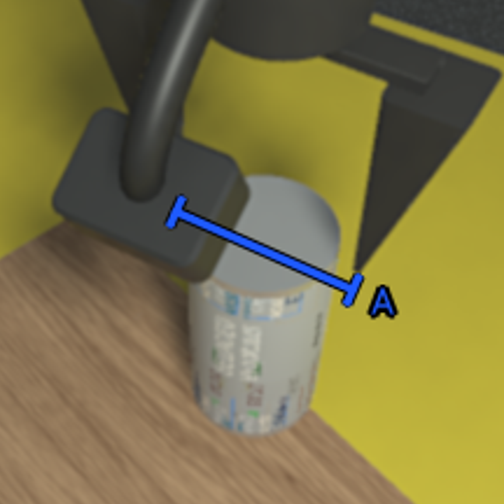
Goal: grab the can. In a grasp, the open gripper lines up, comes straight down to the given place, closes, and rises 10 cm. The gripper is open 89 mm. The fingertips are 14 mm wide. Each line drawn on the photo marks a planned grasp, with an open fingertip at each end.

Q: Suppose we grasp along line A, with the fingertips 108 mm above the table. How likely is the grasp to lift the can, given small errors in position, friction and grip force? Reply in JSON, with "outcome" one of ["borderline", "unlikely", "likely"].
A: {"outcome": "likely"}
